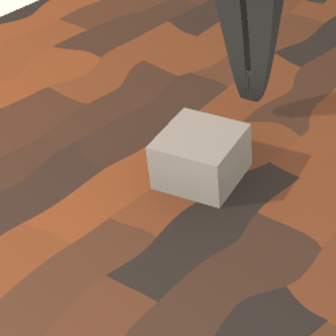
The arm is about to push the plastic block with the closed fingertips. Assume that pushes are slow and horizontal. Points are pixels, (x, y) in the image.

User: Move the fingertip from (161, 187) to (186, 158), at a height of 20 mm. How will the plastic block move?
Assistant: It slides along with almost no turn.
